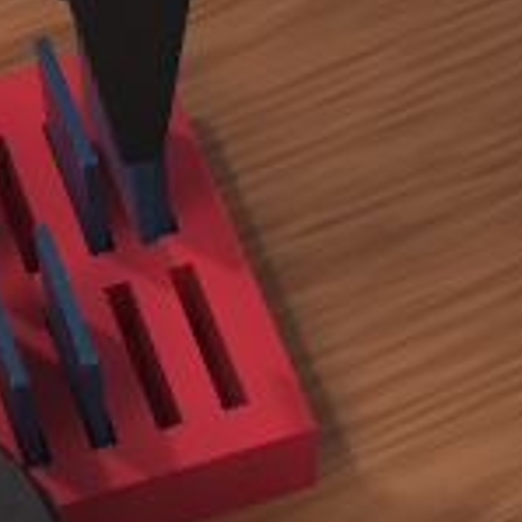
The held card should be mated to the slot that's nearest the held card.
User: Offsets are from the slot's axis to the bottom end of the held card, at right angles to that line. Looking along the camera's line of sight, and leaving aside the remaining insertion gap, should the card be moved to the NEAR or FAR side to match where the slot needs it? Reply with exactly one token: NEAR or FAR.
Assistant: NEAR
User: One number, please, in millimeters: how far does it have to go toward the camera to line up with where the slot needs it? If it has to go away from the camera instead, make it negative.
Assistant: +1 mm
